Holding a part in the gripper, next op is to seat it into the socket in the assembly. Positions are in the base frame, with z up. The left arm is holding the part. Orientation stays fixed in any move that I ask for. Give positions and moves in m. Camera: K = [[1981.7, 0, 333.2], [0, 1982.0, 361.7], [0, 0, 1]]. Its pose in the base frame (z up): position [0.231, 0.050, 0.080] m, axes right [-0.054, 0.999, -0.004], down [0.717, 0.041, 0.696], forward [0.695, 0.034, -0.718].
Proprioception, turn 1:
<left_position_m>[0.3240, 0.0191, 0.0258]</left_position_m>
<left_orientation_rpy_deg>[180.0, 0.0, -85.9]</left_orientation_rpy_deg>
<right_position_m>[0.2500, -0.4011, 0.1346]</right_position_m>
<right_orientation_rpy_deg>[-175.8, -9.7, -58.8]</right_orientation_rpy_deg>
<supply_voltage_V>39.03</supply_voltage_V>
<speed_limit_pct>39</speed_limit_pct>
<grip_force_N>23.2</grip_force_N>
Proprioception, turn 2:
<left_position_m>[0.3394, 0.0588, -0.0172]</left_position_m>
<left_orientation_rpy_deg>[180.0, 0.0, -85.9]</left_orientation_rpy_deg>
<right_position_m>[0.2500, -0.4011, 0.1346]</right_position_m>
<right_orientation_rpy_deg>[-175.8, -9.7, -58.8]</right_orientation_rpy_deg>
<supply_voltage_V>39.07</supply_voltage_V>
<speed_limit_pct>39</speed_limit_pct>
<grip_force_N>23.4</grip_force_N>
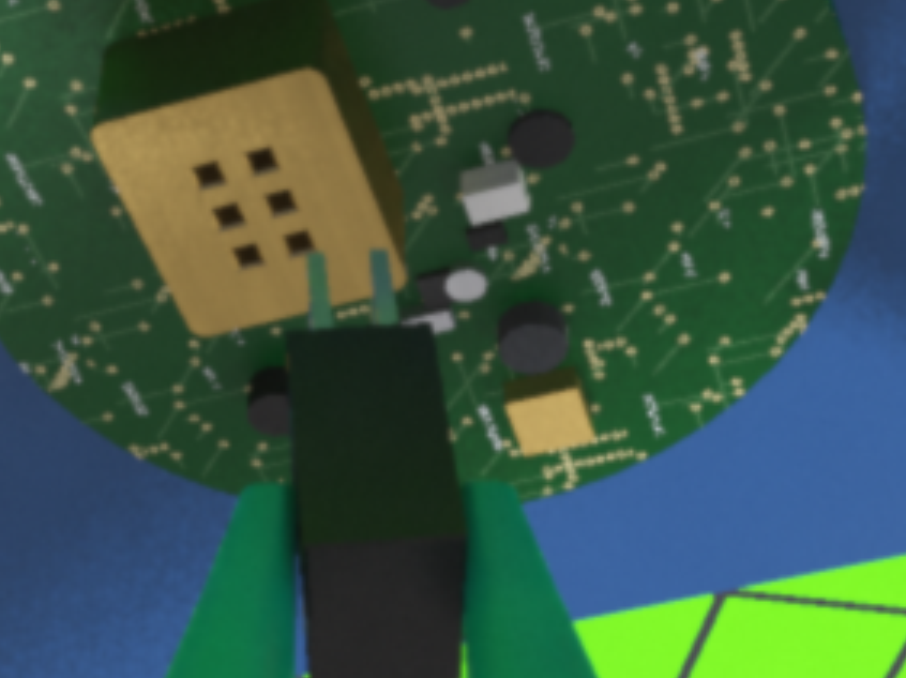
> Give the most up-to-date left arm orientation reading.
[180.0, 0.0, -85.9]
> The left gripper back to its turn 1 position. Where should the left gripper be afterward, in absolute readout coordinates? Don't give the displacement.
[0.3240, 0.0191, 0.0258]
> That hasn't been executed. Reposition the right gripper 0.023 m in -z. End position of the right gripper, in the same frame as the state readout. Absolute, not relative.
[0.2500, -0.4011, 0.1116]
